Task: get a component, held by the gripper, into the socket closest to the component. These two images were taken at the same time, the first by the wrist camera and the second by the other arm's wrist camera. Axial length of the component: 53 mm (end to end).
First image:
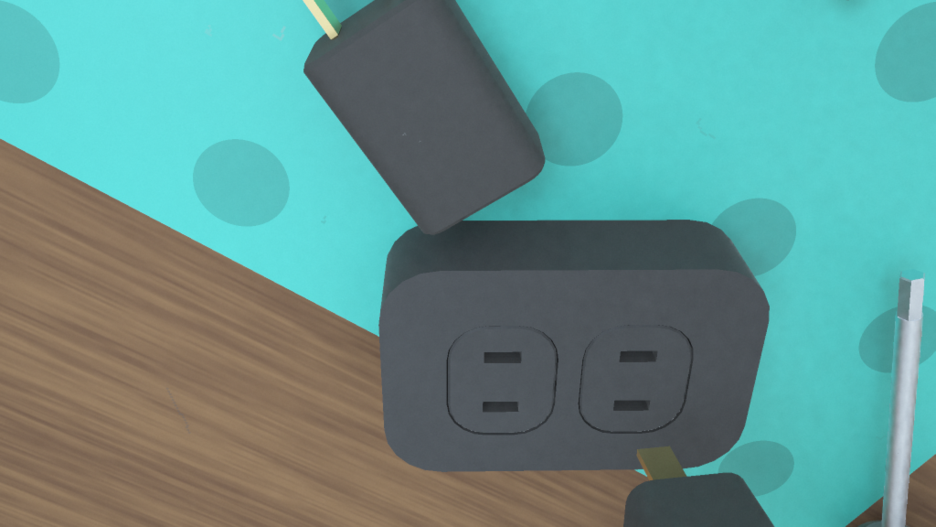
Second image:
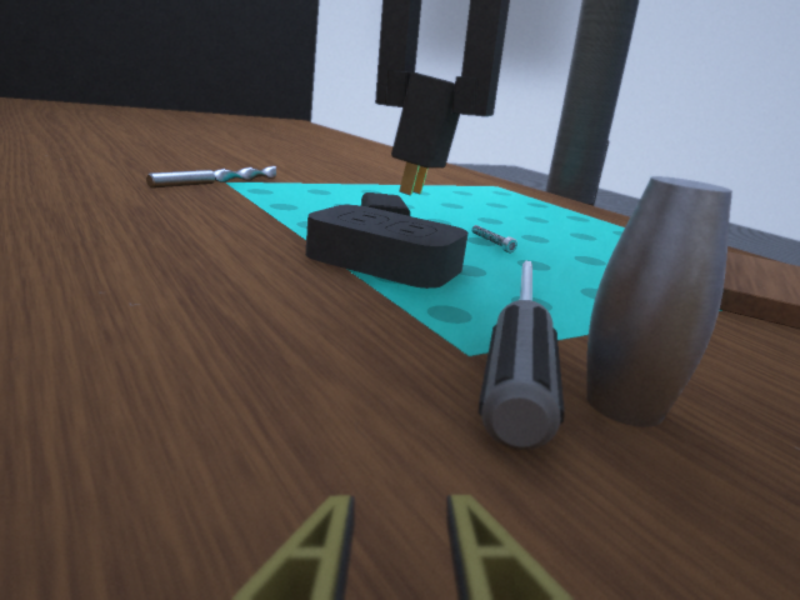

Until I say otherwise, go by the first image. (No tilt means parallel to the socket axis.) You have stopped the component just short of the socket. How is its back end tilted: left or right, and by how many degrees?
Right, 8°

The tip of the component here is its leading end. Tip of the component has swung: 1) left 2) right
1

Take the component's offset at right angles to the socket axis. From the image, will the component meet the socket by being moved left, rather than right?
No

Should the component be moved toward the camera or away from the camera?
toward the camera

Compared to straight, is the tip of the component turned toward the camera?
No
